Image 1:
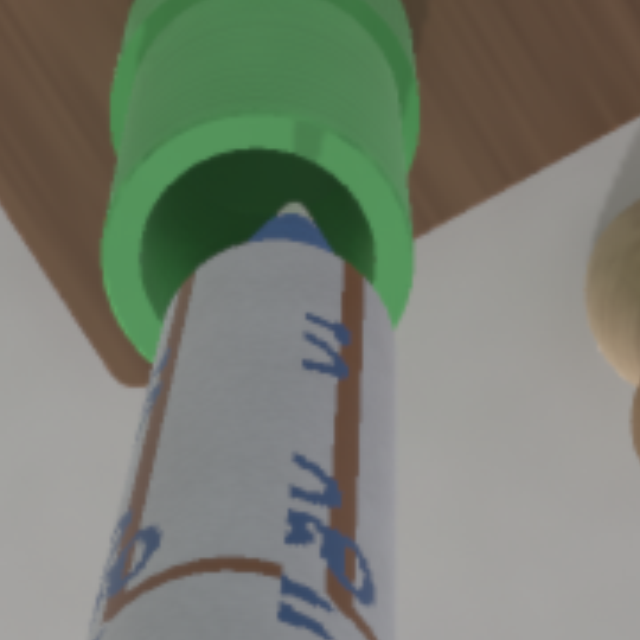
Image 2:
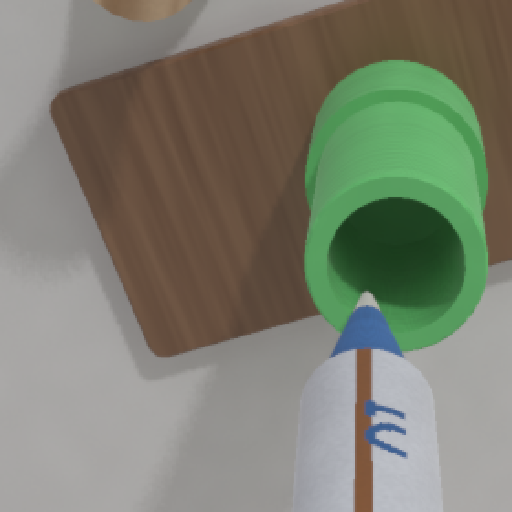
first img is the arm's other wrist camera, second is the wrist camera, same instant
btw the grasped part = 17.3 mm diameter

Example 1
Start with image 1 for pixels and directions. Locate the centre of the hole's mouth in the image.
(257, 260)
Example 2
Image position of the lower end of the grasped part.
(294, 212)
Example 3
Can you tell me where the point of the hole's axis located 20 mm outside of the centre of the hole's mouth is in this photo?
(253, 349)
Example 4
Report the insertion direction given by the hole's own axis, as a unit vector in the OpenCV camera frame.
[0.06, -0.27, 0.96]
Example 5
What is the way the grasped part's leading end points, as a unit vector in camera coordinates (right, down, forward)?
[0.09, -0.23, 0.97]
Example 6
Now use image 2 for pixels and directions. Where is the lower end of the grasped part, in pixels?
(367, 297)
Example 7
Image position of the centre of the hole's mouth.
(396, 266)
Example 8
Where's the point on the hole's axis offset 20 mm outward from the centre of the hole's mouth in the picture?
(396, 318)
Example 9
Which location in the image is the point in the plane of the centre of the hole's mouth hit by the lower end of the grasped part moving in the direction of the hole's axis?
(367, 293)
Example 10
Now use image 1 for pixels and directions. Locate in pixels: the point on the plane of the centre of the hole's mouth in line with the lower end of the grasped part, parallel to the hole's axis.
(294, 205)
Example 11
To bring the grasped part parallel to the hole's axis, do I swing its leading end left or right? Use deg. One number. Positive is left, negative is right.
2
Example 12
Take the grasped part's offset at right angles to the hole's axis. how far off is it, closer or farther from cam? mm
closer, 5.1 mm
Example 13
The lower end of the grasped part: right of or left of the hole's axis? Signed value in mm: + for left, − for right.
-3.1
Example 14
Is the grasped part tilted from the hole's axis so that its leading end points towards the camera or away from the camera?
away
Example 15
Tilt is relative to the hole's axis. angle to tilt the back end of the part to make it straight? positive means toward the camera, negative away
-3°
